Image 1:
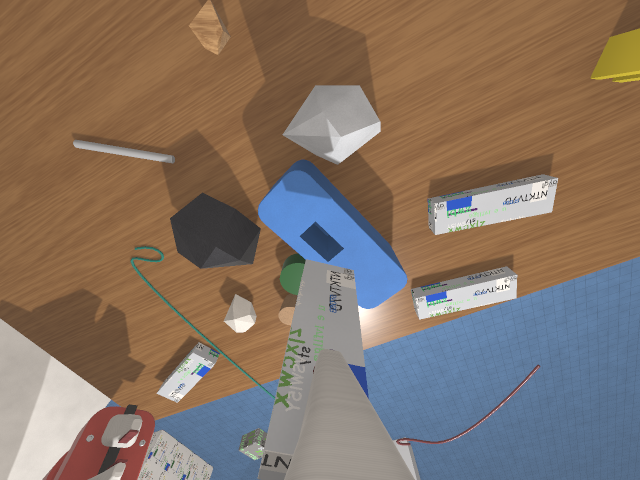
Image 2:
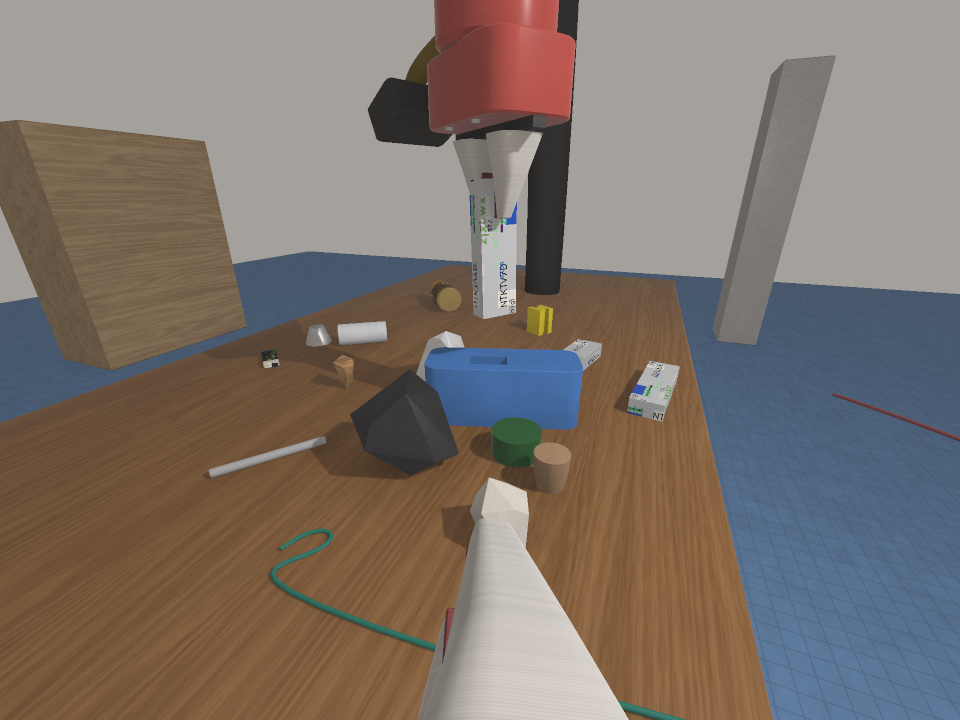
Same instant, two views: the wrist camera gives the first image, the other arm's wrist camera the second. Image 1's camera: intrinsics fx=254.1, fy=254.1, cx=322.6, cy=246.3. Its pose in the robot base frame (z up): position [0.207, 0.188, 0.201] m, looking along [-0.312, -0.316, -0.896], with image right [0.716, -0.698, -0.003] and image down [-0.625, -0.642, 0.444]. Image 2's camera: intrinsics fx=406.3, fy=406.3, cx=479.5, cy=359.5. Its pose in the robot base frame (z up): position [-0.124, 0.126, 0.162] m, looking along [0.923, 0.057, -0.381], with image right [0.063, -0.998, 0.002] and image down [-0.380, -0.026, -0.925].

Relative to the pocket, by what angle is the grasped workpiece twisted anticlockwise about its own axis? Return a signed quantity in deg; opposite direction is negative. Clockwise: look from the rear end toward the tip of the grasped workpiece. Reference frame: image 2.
+32.3
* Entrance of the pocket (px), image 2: (488, 360)
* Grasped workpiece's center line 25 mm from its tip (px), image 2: (494, 278)
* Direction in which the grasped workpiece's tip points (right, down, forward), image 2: [0.03, 0.91, 0.41]

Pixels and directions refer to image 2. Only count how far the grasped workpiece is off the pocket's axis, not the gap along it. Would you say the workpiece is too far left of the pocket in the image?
No
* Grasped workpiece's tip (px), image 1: (326, 275)
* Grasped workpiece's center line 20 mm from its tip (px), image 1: (325, 298)
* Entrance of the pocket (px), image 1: (322, 242)
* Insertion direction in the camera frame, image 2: [0.00, 0.92, 0.38]
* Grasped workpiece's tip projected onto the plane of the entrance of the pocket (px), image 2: (493, 360)

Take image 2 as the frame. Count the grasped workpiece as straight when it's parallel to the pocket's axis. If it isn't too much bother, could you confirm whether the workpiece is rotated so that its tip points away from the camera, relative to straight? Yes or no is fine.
Yes

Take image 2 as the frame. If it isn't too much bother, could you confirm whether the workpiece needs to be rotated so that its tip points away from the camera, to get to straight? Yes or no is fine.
No
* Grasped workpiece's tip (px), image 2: (494, 313)
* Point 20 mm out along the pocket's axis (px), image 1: (321, 256)

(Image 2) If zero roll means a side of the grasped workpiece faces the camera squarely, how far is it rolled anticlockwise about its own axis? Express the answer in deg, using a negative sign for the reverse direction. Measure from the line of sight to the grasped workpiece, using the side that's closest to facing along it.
+30.4
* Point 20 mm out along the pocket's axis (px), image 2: (488, 334)

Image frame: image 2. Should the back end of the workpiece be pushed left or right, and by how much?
Right, 1.6°

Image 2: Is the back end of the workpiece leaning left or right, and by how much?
Left, 1.6°
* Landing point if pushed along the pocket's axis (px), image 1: (326, 246)
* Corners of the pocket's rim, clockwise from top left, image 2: (471, 356), (507, 356), (506, 364), (469, 363)

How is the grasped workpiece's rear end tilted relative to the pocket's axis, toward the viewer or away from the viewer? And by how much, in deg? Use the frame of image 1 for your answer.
0.2° away

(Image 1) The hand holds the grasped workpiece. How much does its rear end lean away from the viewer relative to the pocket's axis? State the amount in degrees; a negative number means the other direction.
+0.2
